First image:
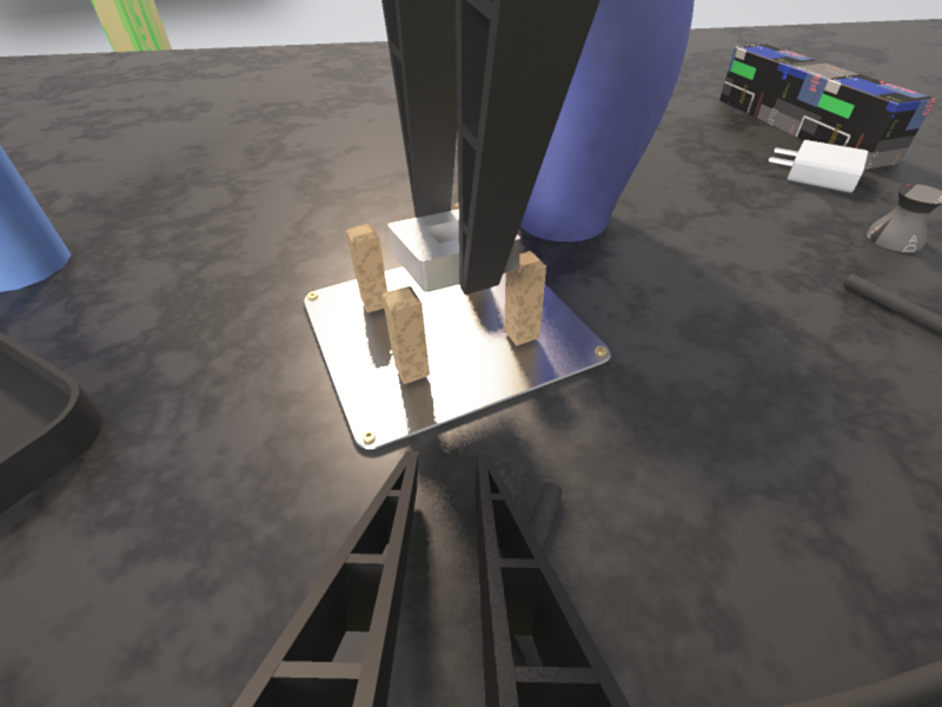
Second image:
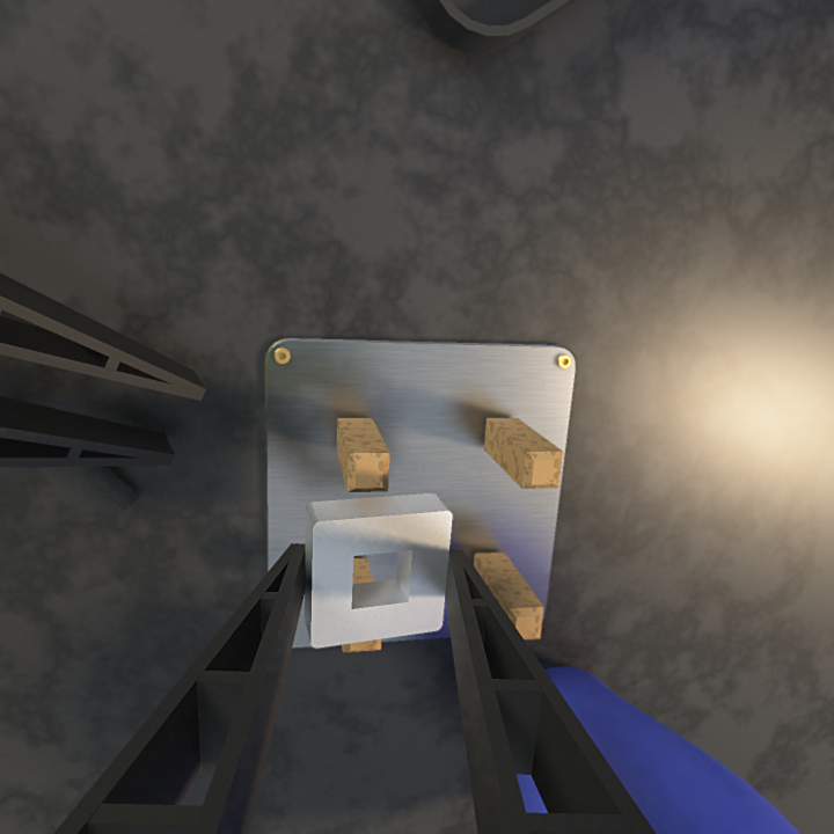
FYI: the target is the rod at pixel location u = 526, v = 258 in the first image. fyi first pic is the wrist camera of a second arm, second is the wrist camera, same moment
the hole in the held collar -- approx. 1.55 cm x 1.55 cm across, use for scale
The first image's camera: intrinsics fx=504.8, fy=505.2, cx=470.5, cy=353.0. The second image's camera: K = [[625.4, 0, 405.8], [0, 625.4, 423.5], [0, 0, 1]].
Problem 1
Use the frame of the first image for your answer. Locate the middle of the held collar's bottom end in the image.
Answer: [453, 261]

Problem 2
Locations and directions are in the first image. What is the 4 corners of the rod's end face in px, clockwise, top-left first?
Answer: [513, 255], [529, 251], [539, 260], [522, 265]

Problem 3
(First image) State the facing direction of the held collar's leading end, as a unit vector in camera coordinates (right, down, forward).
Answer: [0.04, 0.81, 0.59]

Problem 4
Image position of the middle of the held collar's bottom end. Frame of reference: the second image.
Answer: [370, 557]

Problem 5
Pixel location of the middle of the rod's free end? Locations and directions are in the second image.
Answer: [363, 638]

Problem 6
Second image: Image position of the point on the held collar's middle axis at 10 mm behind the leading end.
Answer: [380, 576]

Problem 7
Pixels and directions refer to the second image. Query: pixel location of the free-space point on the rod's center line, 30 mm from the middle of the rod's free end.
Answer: [377, 708]

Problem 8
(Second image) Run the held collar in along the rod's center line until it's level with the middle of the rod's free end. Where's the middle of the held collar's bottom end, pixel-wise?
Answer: [367, 544]

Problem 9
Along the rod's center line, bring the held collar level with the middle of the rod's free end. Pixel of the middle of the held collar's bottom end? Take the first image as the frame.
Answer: [454, 278]

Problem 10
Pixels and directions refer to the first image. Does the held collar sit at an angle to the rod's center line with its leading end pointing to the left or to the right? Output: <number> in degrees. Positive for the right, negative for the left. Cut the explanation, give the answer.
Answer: +1

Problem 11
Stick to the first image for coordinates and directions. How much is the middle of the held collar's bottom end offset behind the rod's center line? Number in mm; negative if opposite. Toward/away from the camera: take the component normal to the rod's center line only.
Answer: -13.9

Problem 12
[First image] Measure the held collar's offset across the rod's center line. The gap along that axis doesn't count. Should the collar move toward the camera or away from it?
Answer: away

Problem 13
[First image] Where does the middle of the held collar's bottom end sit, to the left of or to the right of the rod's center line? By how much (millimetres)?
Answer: 27.5 mm left

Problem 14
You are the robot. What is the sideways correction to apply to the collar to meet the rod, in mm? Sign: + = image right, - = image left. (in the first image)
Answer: +27.5 mm

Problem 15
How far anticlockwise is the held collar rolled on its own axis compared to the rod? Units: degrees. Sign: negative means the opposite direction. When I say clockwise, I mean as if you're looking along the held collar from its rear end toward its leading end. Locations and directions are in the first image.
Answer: 0

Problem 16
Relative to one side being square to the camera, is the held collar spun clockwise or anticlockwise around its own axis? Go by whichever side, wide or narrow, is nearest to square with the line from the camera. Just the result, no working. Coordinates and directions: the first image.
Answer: anticlockwise

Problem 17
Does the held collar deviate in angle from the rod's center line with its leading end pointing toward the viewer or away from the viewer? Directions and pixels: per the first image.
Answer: toward

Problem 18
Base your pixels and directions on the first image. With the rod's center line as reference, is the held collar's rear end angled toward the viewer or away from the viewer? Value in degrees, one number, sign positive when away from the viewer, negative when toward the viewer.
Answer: +7

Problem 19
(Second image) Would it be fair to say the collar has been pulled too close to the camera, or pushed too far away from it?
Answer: pulled

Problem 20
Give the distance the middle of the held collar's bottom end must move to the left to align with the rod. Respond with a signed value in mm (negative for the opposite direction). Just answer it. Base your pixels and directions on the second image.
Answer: +7.3

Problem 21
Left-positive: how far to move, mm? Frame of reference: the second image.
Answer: 7.3 mm
